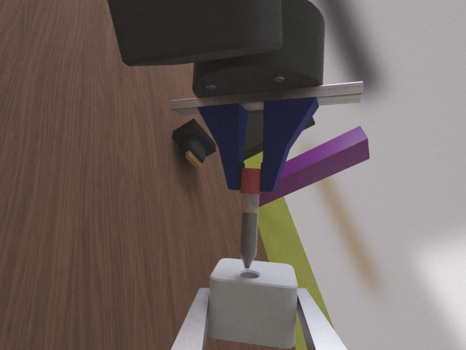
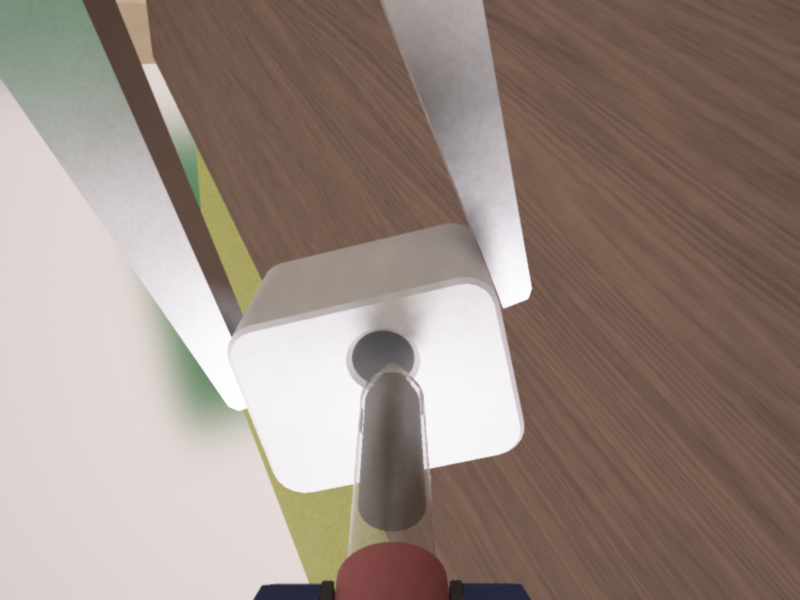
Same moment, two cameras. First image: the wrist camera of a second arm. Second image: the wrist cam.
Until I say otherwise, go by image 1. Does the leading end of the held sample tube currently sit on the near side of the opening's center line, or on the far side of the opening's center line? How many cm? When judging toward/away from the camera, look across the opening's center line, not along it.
Far side, 0.1 cm
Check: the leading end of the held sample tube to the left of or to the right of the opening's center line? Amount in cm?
Left, 0.1 cm
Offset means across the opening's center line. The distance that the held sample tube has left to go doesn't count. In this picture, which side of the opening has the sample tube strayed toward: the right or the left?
It has strayed toward the left.
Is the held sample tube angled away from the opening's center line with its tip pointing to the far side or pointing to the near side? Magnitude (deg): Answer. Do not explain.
Near side, 3°
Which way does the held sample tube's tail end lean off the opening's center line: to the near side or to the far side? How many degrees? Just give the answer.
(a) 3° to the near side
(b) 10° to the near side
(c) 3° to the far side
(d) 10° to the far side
c
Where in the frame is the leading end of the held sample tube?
[246, 269]
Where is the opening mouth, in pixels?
[249, 273]
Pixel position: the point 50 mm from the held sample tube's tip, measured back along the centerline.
[251, 174]
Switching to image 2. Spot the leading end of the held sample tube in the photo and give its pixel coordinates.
[392, 368]
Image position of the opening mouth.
[383, 361]
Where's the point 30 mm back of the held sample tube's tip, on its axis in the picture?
[392, 511]
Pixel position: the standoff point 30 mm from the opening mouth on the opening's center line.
[375, 488]
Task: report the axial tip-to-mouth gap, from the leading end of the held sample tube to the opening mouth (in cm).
0.2 cm
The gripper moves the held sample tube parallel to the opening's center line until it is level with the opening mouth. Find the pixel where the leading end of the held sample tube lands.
[392, 361]
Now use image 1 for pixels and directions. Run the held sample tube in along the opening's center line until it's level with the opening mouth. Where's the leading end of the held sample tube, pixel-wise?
[246, 273]
